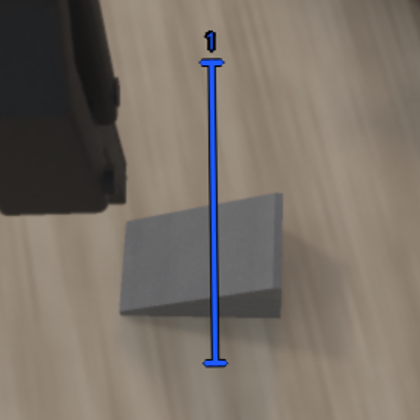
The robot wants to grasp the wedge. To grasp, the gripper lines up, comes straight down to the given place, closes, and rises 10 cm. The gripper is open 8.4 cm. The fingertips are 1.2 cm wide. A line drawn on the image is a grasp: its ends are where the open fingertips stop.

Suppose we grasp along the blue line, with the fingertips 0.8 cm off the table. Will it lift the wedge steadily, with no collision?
Yes.
